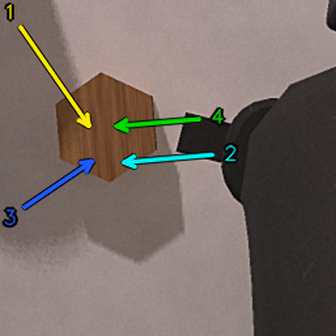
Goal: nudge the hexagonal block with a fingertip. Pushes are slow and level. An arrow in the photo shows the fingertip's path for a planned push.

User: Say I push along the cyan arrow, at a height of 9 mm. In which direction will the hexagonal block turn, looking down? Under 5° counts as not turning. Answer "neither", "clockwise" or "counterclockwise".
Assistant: clockwise
